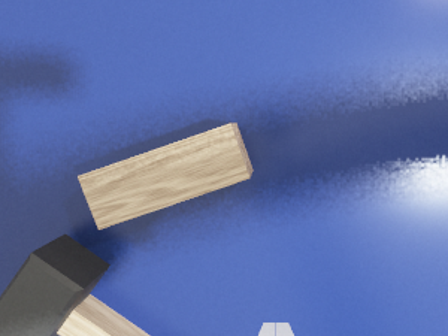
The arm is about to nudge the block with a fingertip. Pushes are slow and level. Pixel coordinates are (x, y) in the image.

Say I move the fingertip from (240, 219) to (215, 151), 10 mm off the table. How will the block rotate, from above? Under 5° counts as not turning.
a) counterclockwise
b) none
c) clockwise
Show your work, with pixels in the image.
In the image, it goes mostly up.
The center of mass is at (171, 173). Projected to the push's height, it's at (175, 171).
The push's line passes right of the center of mass.
Pushing up, right of the center of mass, turns it counterclockwise.
Answer: a
